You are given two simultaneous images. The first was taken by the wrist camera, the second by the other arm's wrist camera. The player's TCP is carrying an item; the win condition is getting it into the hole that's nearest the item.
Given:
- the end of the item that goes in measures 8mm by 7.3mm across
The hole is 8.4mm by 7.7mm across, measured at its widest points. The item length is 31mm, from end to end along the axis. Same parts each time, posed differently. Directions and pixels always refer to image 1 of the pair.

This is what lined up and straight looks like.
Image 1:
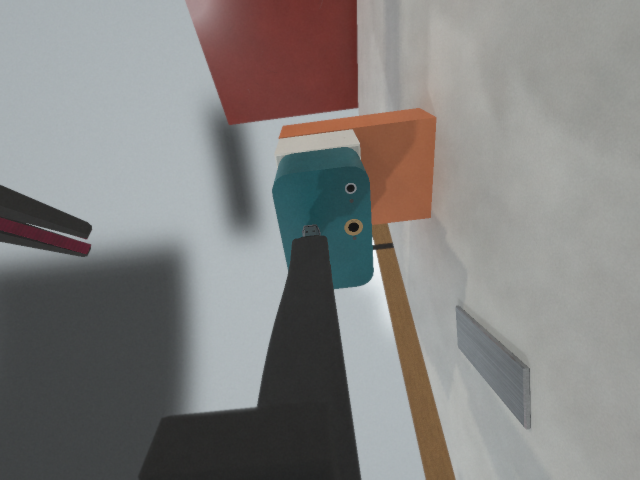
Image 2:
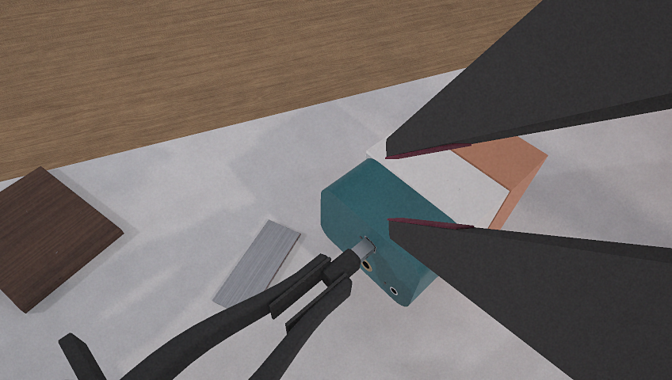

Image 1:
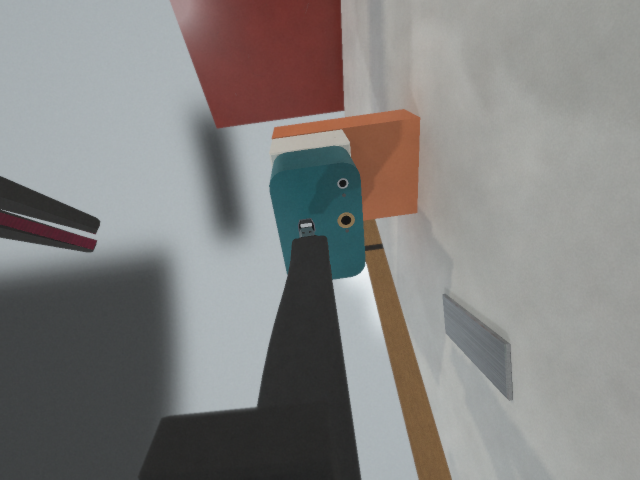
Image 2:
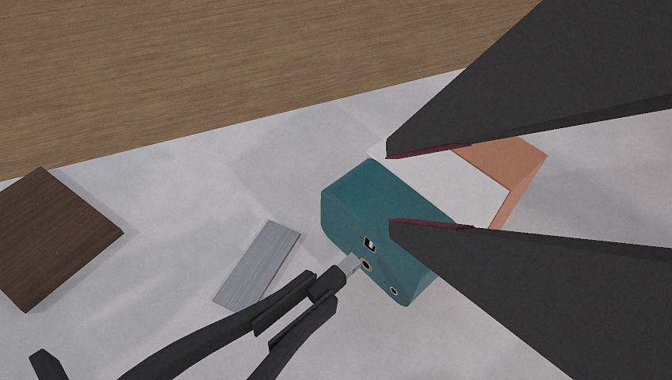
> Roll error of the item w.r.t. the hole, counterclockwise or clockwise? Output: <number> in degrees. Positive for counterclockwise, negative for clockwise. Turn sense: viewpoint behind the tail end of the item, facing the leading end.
-1
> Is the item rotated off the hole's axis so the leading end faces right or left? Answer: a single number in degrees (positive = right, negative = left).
-3
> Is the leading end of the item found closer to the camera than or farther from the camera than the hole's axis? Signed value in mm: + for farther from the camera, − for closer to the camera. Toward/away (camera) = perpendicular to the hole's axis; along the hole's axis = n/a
-1.4

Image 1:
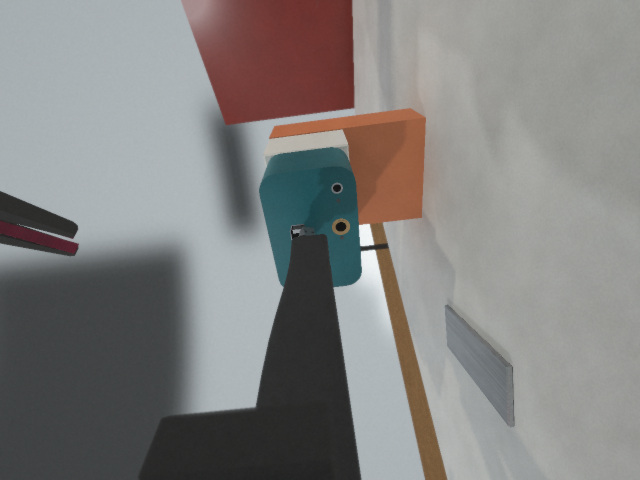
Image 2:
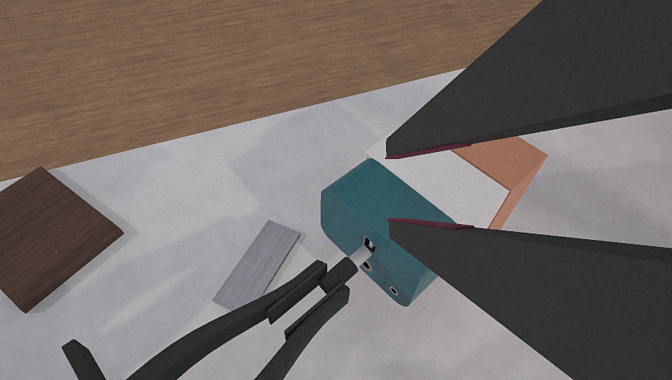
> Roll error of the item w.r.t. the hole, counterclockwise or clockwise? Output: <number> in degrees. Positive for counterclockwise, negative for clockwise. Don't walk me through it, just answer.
-20
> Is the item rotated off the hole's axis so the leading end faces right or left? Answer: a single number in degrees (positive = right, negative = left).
-5
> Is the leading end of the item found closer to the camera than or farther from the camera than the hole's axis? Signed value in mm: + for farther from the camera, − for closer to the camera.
-0.5
